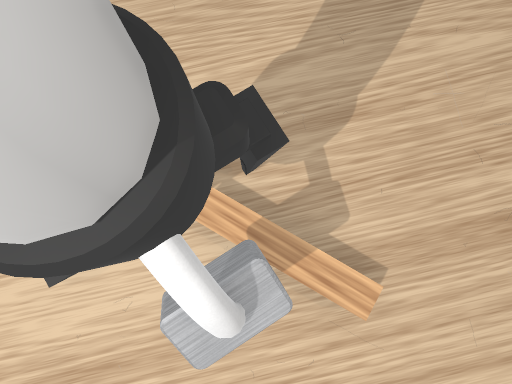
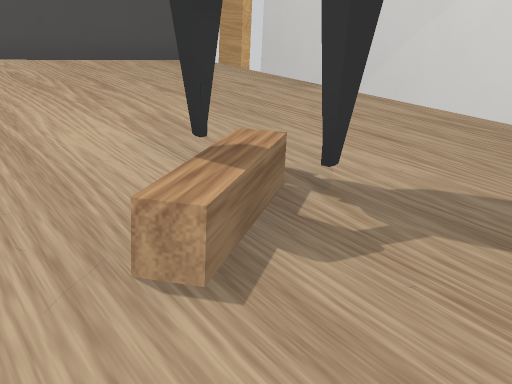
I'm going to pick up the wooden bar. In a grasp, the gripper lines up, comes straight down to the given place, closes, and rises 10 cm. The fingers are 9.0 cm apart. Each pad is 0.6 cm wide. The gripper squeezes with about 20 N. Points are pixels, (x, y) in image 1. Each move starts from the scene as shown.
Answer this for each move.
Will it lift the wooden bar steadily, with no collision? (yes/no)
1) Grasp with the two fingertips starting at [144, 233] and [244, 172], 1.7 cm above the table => no
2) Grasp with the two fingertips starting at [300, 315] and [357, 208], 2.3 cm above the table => yes
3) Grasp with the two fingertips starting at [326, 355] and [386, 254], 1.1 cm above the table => yes
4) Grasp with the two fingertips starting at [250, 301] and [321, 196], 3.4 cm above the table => no
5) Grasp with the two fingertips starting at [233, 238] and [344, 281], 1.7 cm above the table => no
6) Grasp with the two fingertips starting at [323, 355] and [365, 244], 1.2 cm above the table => yes
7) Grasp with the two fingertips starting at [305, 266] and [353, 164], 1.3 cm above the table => no
